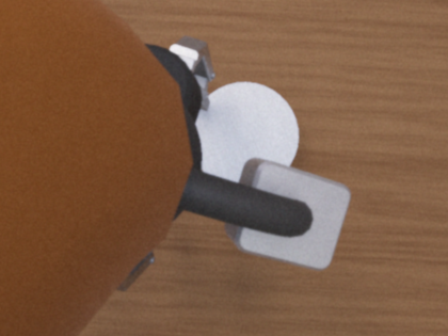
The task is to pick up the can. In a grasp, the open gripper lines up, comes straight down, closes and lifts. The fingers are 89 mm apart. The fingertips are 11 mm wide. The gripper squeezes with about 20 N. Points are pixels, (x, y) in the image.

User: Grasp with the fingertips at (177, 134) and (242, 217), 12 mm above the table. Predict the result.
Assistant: A finger catches its edge, and pushes it aside.
